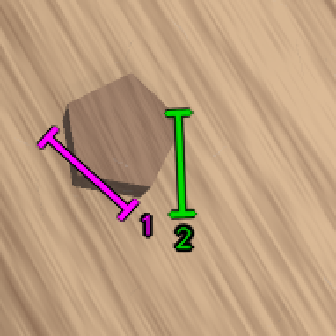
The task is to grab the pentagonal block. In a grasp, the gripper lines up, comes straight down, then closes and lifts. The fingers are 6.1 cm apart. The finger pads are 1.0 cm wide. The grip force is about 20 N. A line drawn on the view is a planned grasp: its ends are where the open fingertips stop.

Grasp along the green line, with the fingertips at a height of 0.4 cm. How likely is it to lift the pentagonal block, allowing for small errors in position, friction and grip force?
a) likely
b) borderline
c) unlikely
c
